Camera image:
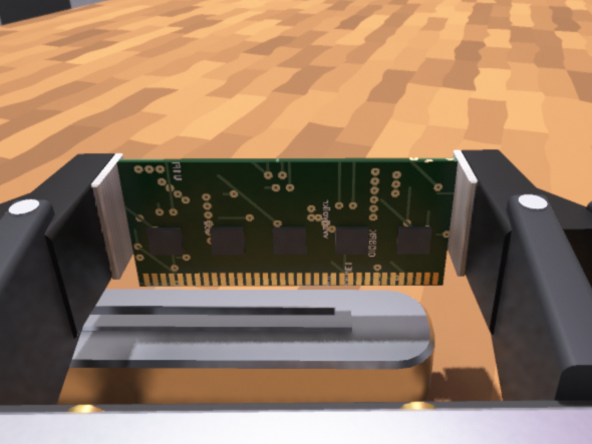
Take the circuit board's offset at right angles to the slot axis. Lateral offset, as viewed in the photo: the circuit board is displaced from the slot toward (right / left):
Right
